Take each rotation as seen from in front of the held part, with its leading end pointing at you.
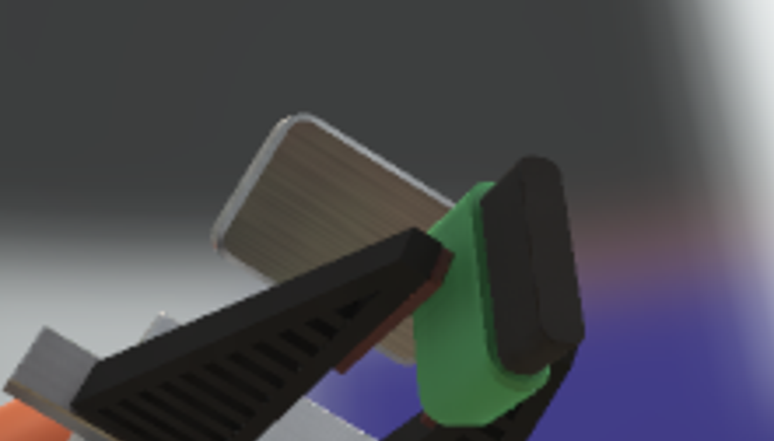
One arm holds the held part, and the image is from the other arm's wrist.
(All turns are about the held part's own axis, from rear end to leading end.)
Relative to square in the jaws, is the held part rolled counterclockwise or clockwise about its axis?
counterclockwise
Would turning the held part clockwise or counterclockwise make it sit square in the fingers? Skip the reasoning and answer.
clockwise
